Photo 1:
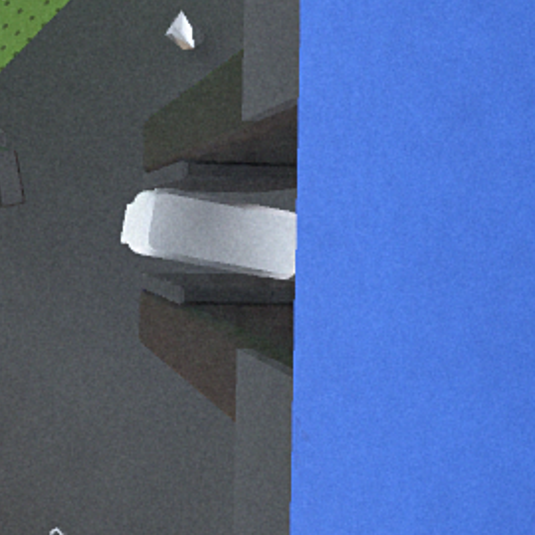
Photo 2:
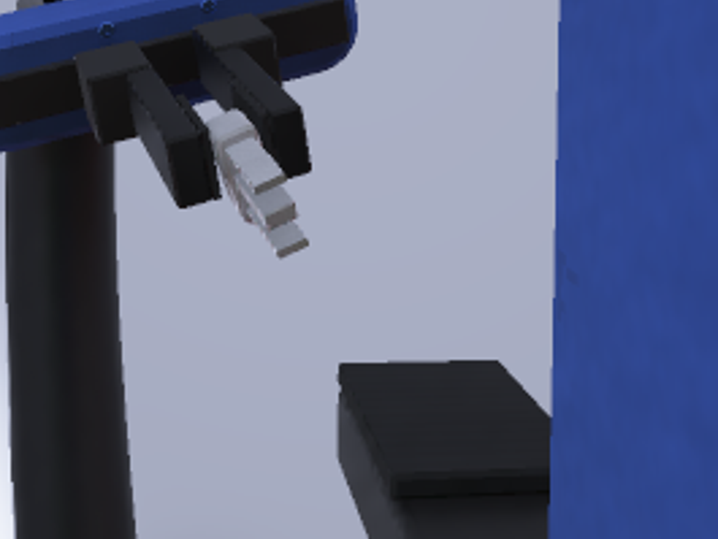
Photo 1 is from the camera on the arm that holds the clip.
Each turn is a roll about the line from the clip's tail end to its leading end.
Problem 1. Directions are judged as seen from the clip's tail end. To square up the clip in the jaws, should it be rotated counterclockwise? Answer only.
Yes
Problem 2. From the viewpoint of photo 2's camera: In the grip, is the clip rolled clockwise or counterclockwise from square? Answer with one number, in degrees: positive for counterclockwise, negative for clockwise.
+9
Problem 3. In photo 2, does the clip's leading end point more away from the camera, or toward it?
Toward
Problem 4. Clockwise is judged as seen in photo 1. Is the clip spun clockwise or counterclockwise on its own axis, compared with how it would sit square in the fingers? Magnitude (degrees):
Clockwise, 9 degrees
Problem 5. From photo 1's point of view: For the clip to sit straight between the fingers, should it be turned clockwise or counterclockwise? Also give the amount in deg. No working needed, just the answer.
Counterclockwise, 9 degrees
